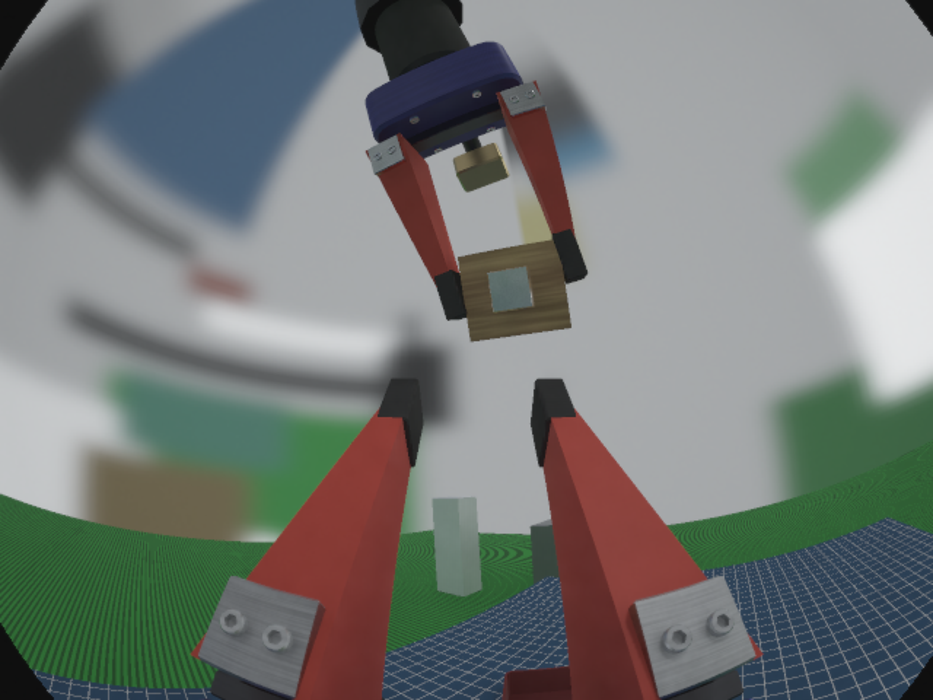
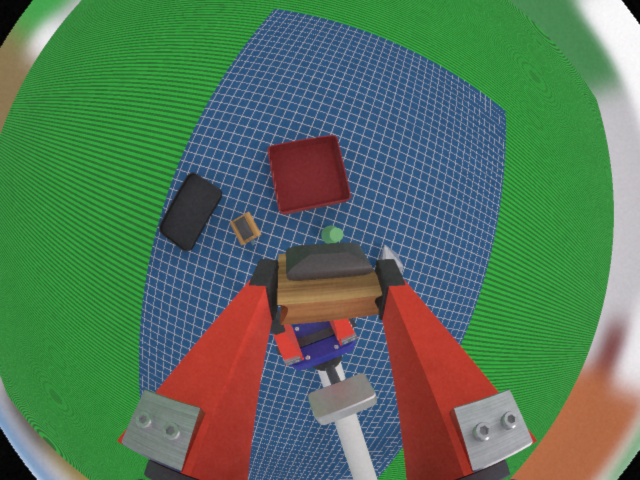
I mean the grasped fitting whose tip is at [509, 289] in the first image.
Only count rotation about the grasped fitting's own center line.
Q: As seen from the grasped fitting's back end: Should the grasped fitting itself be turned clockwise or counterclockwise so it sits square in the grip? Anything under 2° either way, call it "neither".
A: Clockwise
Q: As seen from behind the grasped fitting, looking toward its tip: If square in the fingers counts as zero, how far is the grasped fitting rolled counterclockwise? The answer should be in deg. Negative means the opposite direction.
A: 9
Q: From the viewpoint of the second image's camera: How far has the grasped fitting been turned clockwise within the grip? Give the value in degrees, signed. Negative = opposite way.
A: -9
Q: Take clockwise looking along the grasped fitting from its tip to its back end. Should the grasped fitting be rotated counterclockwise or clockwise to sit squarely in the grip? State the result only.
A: Counterclockwise
